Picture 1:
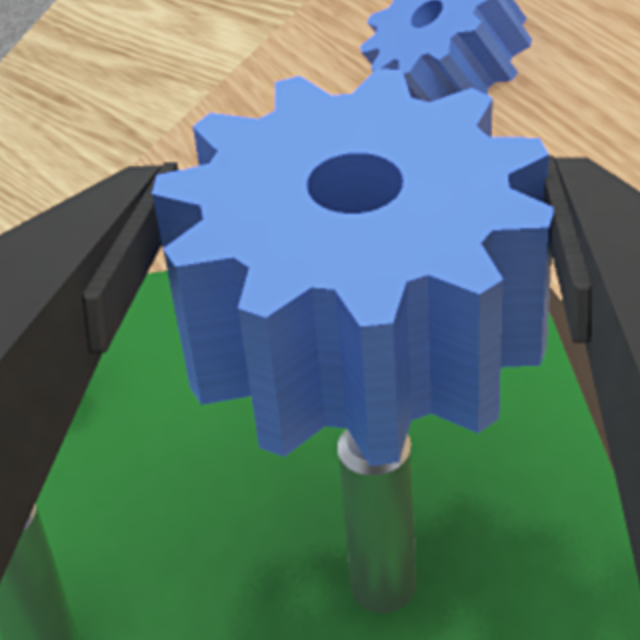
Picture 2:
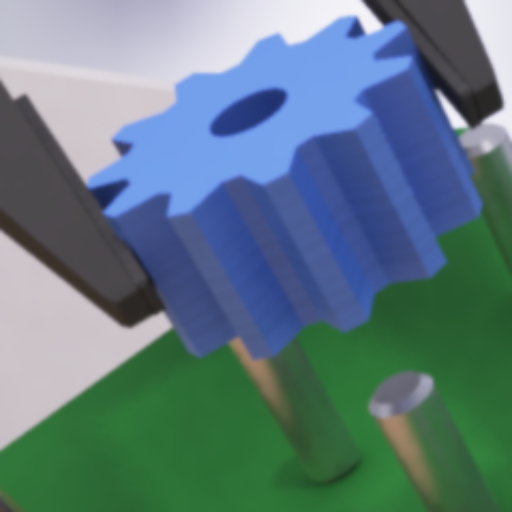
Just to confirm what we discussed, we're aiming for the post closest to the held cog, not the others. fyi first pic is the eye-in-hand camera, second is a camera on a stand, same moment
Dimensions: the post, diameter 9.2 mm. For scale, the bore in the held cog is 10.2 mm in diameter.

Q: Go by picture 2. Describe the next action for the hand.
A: It's lined up and straight, so slide it straight on.
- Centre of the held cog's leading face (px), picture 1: (364, 319)
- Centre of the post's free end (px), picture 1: (373, 439)
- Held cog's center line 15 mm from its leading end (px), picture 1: (357, 220)
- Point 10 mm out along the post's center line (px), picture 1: (370, 385)
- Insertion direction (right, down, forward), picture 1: [0.01, 0.78, 0.63]
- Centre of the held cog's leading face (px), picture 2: (325, 253)
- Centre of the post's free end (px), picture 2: (396, 387)
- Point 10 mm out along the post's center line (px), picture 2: (363, 326)
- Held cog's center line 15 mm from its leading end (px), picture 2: (269, 150)
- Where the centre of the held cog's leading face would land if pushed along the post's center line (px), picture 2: (397, 386)
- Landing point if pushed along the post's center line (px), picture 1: (372, 440)
